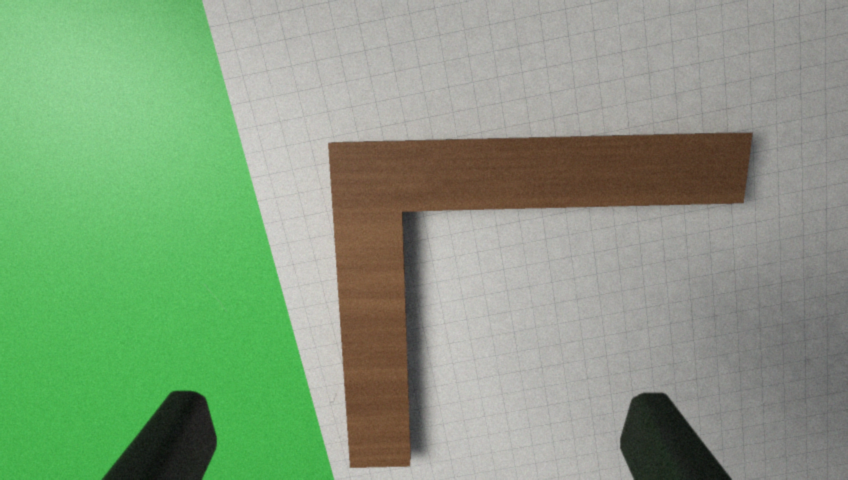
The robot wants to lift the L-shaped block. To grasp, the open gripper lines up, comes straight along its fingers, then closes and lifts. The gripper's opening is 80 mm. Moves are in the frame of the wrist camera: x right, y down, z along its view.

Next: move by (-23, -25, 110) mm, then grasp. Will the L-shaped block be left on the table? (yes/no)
no

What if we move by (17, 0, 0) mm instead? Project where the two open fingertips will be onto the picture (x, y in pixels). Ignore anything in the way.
(301, 418) and (714, 420)

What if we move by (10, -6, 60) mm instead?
(327, 329) and (579, 331)

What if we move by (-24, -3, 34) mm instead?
(175, 359) and (479, 360)

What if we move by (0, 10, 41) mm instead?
(276, 401) and (564, 402)

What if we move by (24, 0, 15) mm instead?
(350, 394) and (707, 396)

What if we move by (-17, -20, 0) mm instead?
(121, 314) and (535, 316)

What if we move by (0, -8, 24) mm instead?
(254, 351) and (584, 352)

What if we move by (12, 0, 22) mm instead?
(303, 384) and (637, 386)
